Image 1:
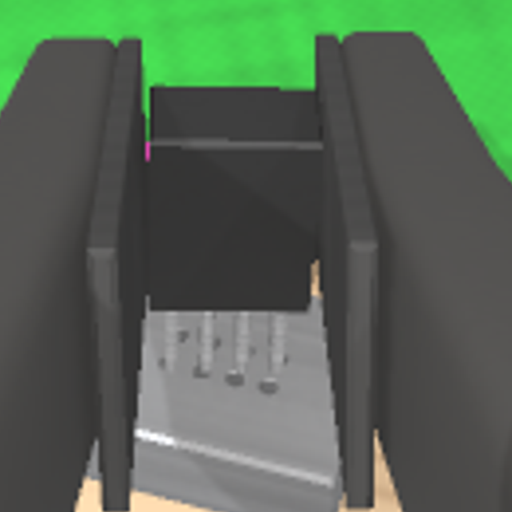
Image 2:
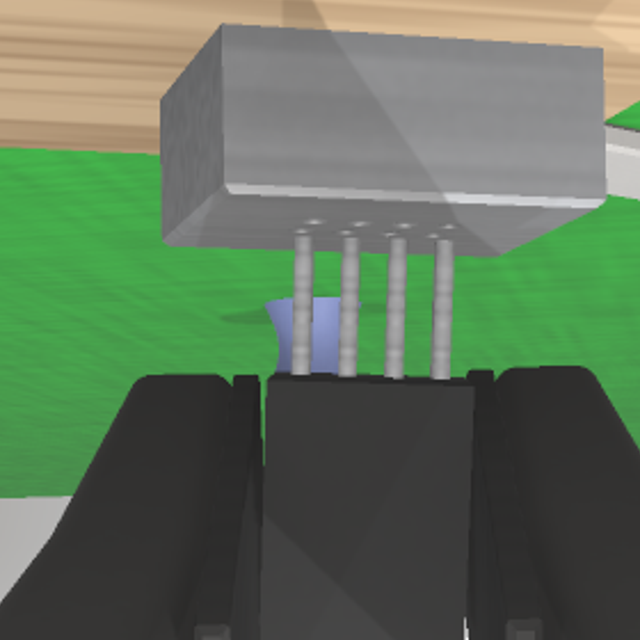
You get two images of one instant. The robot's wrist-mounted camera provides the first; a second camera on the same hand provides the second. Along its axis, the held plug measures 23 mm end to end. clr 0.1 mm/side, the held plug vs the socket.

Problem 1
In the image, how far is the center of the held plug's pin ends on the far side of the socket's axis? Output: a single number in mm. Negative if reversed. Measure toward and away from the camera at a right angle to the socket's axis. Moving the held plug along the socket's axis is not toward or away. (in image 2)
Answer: 0.0
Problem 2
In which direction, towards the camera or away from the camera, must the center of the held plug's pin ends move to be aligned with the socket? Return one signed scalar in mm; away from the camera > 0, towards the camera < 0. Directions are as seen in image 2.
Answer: 0.0
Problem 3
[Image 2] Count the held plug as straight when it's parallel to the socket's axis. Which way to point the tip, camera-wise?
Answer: Away from the camera.
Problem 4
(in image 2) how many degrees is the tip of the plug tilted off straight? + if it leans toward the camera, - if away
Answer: +9°
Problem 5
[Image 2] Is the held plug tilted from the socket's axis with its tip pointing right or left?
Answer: Right
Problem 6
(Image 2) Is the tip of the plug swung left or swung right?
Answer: It's swung right.
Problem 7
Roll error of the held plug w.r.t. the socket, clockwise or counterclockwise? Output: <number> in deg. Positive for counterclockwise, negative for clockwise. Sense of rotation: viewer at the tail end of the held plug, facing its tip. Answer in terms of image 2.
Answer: 17
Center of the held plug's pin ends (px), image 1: (223,355)
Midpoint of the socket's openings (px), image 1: (223,360)
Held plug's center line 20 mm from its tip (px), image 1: (234,146)
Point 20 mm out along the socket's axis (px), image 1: (218,185)
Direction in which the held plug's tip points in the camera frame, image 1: [-0.02, 0.75, 0.66]
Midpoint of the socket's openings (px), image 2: (375,228)
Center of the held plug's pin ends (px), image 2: (374,239)
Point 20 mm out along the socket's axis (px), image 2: (382,594)
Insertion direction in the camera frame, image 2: [-0.02, -1.00, 0.03]
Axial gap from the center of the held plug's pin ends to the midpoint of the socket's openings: 0.6 mm
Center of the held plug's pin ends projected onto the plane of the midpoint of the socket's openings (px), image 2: (374,228)
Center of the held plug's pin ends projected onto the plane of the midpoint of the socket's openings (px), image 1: (223,360)
